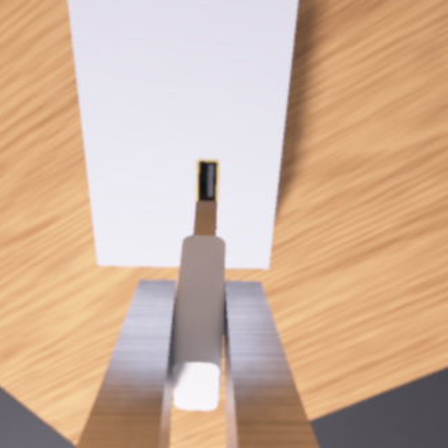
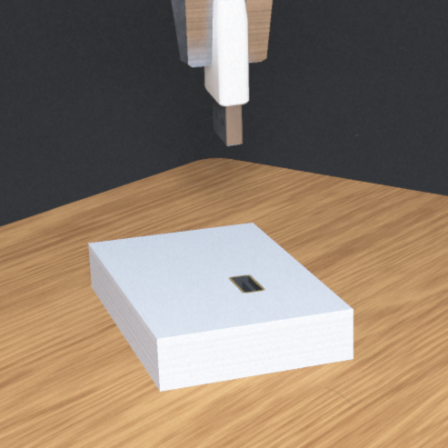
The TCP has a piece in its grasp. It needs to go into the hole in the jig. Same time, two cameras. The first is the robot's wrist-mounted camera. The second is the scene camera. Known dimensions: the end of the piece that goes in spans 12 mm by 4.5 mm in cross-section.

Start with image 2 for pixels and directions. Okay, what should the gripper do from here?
Swing the piece's back end 10 degrees further from the camera, pivoting on its tip. Shift the piece 4 mm to the right and 10 mm nearer to the camera. Then push it straight in.
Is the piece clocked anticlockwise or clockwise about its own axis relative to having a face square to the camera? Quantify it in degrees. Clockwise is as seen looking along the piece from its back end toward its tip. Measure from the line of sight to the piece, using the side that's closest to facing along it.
18 degrees anticlockwise
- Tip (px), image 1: (206, 222)
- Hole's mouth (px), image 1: (207, 182)
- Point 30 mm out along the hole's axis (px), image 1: (207, 242)
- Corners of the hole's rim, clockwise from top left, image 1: (198, 160), (217, 161), (216, 202), (197, 202)
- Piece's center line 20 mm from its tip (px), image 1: (201, 294)
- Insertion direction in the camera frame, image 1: [-0.01, -0.61, 0.80]
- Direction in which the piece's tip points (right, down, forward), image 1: [0.04, -0.73, 0.69]
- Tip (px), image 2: (227, 137)
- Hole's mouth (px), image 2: (246, 283)
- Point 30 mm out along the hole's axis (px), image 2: (243, 178)
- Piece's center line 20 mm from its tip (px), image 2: (226, 66)
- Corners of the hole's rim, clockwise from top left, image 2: (230, 277), (248, 275), (263, 290), (244, 292)
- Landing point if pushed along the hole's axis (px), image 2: (232, 272)
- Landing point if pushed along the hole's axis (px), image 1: (206, 145)
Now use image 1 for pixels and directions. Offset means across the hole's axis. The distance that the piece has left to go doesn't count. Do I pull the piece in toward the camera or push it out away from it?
Push it out away from the camera, 11 mm.
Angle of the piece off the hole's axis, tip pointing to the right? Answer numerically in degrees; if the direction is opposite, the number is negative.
2
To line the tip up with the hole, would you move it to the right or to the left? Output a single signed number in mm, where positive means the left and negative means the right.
0
